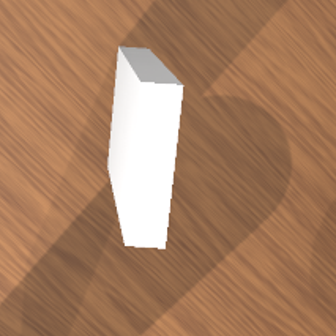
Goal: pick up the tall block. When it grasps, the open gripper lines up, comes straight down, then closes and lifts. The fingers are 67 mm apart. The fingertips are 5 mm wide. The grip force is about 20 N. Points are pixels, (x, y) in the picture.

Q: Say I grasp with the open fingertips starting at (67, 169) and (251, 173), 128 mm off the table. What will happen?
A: The fingers miss it, and close on air.
